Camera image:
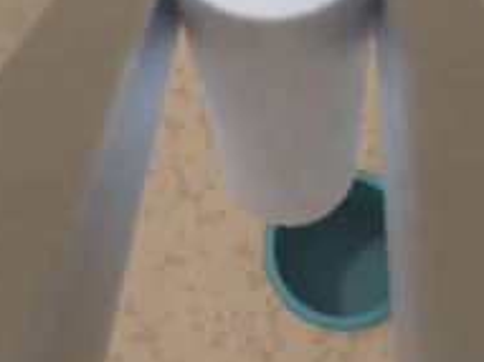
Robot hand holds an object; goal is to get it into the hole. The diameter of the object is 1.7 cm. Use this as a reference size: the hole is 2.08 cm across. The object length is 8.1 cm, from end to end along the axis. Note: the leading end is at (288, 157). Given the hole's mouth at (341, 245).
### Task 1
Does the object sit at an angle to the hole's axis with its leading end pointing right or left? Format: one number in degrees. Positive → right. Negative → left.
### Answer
0
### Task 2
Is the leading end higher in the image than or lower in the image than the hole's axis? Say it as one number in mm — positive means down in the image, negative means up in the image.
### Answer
-4
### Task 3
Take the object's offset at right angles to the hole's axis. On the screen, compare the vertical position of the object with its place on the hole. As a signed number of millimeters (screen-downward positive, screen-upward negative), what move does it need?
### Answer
+4 mm
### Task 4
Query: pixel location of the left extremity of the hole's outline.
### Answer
(273, 246)
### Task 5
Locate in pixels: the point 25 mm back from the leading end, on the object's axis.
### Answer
(284, 105)
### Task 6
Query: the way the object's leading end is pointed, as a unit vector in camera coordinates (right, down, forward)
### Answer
[0.03, 0.42, 0.91]
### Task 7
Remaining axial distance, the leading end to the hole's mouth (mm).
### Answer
Hard to tell when looking along the axis: roughly 23 to 47 mm. A side view would settle it.
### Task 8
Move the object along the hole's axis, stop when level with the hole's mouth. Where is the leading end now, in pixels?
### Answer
(293, 220)
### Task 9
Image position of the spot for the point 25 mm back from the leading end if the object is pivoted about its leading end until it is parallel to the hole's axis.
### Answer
(284, 105)
